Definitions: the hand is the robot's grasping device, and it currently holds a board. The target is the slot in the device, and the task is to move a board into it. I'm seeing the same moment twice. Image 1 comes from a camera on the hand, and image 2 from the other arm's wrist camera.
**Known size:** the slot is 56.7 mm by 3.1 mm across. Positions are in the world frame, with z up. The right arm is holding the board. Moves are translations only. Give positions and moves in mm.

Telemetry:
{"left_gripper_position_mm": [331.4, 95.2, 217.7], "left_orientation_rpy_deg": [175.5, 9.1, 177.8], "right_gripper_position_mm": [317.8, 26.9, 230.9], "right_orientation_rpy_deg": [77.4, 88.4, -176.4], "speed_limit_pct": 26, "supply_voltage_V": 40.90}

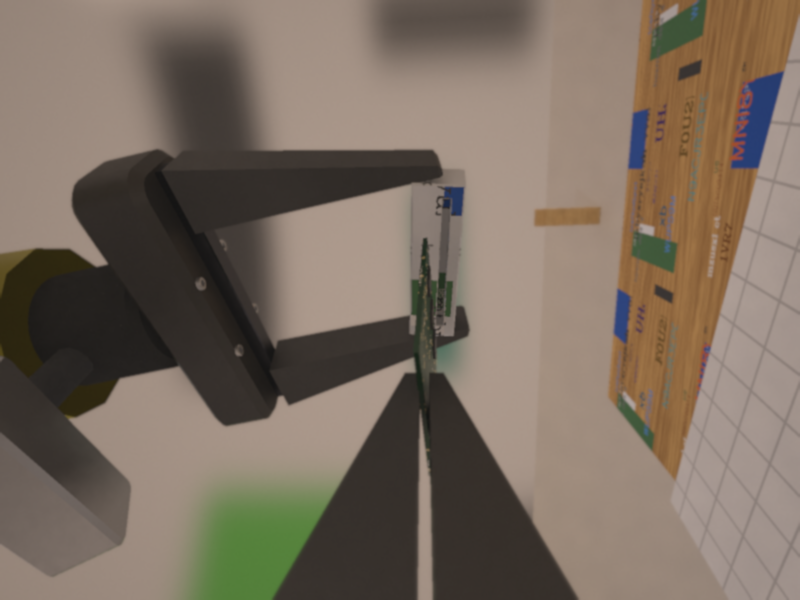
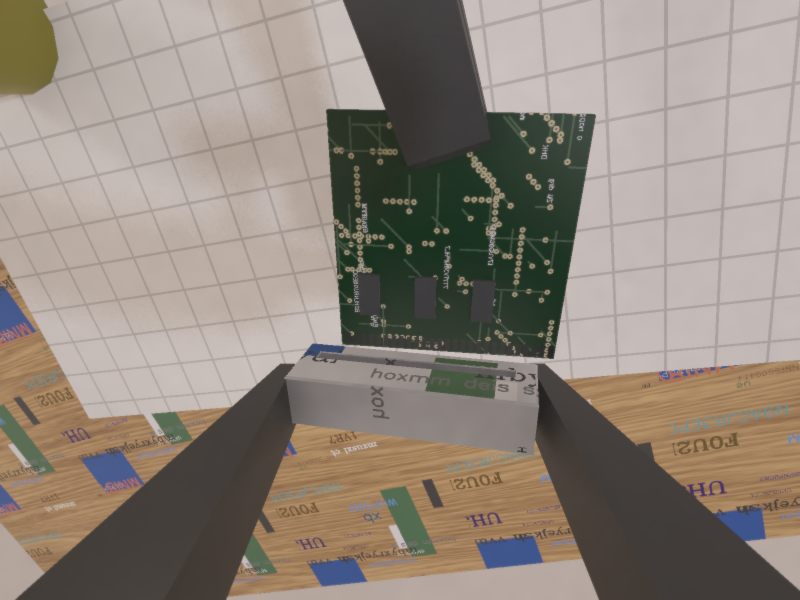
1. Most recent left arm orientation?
[175.5, 9.1, 177.8]
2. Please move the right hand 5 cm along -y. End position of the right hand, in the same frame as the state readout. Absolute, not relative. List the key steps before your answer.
Now at [317.8, 26.9, 230.9]
Move by [0.0, -50.0, 0.0]
x: 317.8 + 0.0 = 317.8
y: 26.9 - 50.0 = -23.1
z: 230.9 + 0.0 = 230.9
=> [317.8, -23.1, 230.9]
